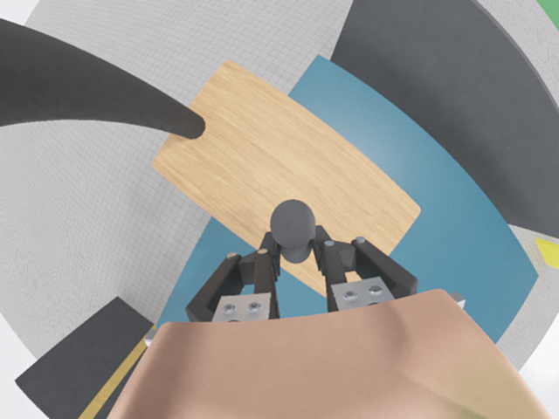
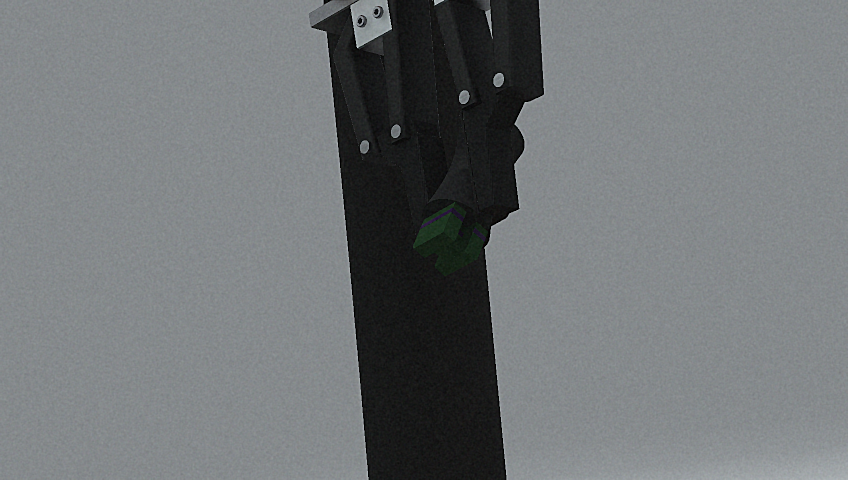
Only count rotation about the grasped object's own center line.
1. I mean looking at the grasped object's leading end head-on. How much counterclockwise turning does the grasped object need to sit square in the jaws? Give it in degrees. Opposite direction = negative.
-5
